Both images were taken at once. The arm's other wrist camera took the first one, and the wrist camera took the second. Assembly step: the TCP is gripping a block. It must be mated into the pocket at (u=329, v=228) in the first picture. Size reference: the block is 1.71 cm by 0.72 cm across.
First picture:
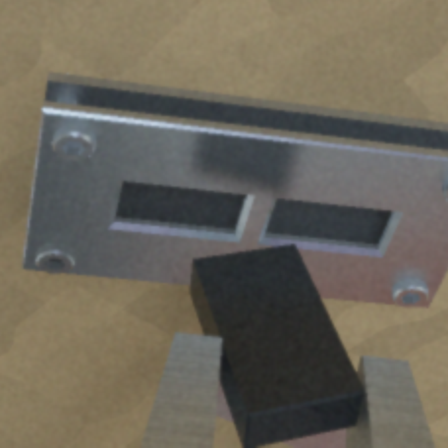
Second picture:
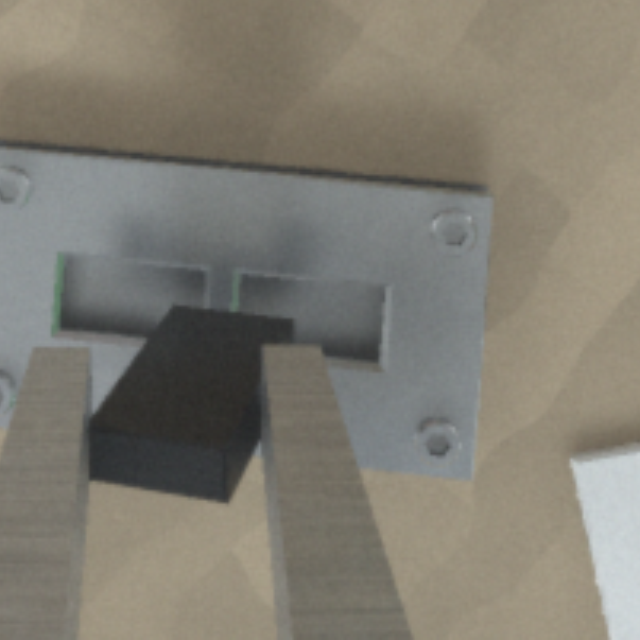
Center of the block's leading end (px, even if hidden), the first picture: (241, 266)
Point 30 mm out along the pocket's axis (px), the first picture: (344, 391)
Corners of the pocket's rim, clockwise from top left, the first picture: (277, 201), (396, 214), (379, 253), (263, 241)
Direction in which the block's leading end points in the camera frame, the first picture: [-0.32, -0.48, 0.82]
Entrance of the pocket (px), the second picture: (131, 302)
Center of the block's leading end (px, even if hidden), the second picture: (234, 335)
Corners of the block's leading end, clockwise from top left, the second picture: (176, 306), (292, 320), (293, 364), (179, 349)
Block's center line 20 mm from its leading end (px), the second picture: (186, 414)
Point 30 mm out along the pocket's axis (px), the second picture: (100, 375)
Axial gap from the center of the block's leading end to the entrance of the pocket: 9.5 mm
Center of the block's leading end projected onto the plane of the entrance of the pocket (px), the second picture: (237, 313)
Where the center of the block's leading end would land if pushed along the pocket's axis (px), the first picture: (241, 218)

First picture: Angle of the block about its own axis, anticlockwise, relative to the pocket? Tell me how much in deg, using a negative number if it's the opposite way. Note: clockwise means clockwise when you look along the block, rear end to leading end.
5

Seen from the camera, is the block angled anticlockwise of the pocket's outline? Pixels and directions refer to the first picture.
Yes

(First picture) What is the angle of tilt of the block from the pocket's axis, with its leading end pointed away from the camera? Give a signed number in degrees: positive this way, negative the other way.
8

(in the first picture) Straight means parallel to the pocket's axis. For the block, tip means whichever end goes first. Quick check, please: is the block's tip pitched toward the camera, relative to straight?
No

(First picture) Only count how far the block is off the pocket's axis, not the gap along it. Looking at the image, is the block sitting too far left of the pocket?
Yes

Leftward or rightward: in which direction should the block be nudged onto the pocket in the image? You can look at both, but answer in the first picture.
Rightward

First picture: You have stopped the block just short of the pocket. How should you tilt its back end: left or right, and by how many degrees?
Left, 16°

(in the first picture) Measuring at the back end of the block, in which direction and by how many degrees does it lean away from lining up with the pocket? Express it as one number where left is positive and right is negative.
-16°

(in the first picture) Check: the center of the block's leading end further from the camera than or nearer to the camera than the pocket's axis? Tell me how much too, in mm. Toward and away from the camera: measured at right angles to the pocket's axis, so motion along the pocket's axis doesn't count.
4.0 mm nearer

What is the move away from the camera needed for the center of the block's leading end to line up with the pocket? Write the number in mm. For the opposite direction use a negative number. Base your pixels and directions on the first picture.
4.0

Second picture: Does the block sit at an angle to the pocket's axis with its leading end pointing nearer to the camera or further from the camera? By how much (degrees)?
15° nearer

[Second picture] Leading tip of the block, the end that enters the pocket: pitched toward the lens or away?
Toward the lens
